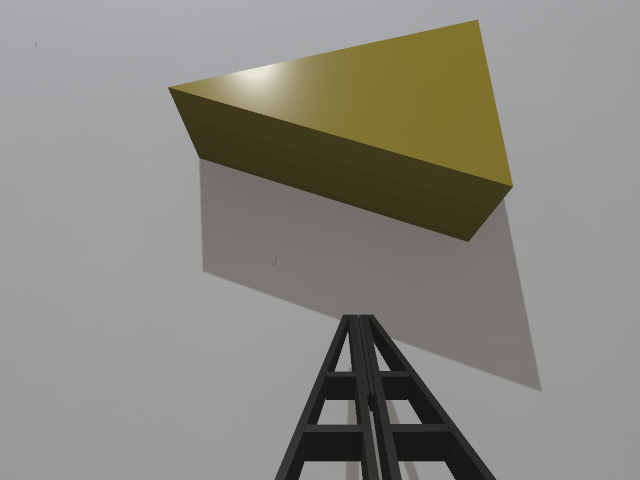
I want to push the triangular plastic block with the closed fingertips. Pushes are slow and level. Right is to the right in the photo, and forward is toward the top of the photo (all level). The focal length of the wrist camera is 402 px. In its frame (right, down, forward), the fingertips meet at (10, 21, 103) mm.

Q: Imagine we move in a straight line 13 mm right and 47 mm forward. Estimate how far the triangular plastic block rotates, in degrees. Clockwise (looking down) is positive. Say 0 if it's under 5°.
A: -15

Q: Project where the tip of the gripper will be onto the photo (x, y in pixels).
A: (394, 169)

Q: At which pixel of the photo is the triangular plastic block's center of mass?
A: (376, 130)
